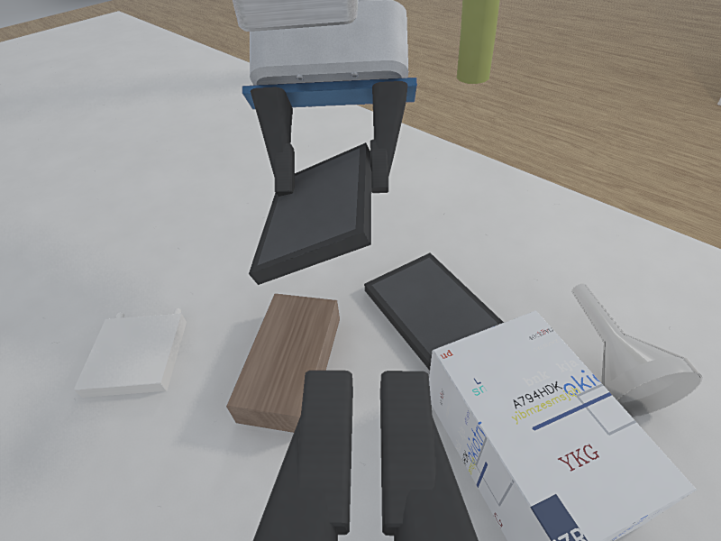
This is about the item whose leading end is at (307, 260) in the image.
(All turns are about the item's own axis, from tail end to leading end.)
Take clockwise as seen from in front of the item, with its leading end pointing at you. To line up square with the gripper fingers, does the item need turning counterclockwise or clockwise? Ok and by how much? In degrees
clockwise, 22°

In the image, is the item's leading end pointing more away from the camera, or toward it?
toward
